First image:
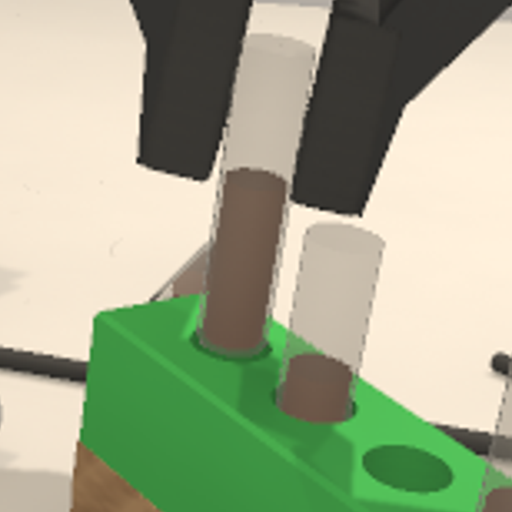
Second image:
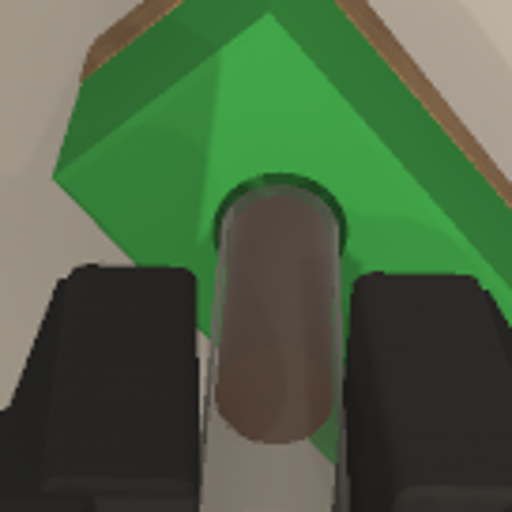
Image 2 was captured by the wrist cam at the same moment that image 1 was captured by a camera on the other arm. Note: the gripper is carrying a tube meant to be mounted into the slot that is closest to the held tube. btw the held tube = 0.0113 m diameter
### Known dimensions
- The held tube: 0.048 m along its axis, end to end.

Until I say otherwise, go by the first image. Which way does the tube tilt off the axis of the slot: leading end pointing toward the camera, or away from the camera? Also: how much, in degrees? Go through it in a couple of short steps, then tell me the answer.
If it were straight, the tube would be seen about 65° from end-on
It's seen about 65° from end-on
Its rear end leans 65 - 65 = 0°
=> 0 deg
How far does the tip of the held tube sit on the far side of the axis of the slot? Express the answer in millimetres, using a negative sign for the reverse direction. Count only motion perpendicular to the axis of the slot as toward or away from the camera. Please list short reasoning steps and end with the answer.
The first image: leading end at [231, 341], slot at [230, 343]
The second image: leading end at [279, 231], slot at [279, 232]
Let g be the gap along the axis, d the offset away from the first image's camera, and s the offset to the right in the first image
s ≈ 0.0 mm
In the first image it looks 0.2 mm out along the axis: 0.9 g + 0.43 d = 0.2
In the second image it looks -0.1 mm out along the axis: 0.49 g - 0.87 d + 0.01 s = -0.1
Solving: g = 0.1 mm, d = 0.2 mm
=> 0.2
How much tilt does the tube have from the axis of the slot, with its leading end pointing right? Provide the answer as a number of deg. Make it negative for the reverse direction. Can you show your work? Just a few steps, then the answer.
Leading end at [231, 341]
30 mm back along its center line: [259, 160]
If it were straight, that would be at [260, 160]
The difference has a component of 0.4 px left
At about 6.72 px/mm, that's 0.4 / 6.72 = 0.1 mm
Its rear end leans asin(0.1 / 30) = 0° that way
=> 0
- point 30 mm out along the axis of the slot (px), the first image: [259, 162]
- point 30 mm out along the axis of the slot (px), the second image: [274, 419]
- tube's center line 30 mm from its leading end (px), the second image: [273, 419]
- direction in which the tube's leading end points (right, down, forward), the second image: [0.09, -0.48, 0.87]
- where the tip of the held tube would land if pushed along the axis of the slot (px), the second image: [279, 230]
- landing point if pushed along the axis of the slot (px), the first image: [231, 342]
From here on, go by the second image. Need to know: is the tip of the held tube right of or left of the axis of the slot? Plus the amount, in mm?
0.0 mm
